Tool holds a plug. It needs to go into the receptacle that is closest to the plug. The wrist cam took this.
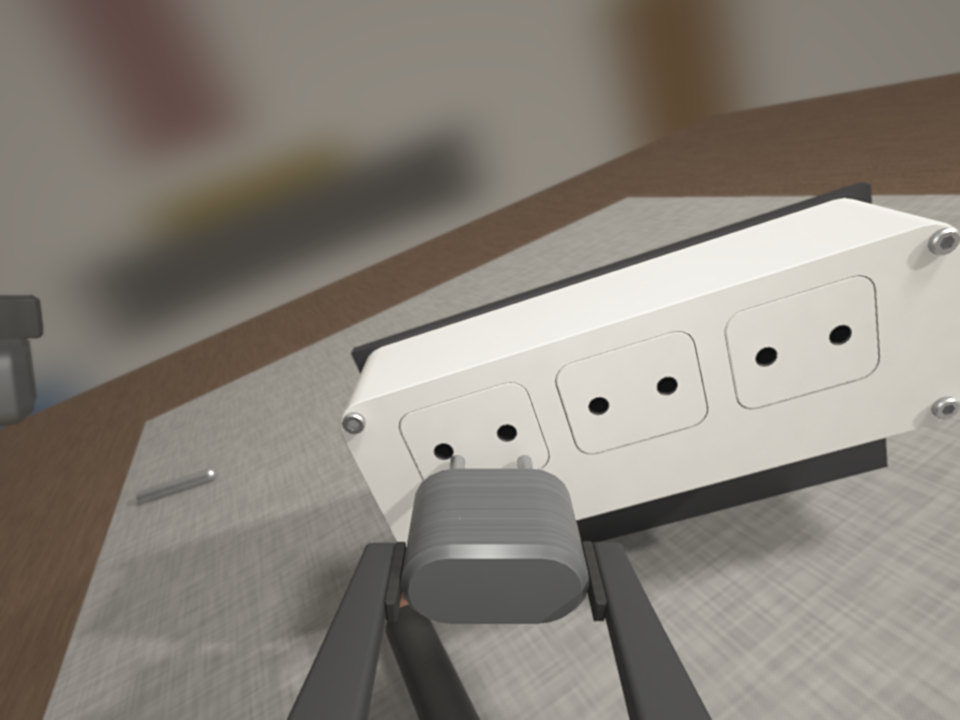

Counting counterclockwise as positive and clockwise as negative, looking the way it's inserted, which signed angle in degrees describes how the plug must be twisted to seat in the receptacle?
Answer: 19°
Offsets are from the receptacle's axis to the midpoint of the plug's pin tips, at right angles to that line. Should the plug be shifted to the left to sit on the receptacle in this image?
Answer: Yes
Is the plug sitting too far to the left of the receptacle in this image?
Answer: No
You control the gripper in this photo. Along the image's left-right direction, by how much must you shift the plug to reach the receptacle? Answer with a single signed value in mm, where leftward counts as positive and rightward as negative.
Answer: +4 mm
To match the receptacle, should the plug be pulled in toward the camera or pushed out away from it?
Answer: Pulled in
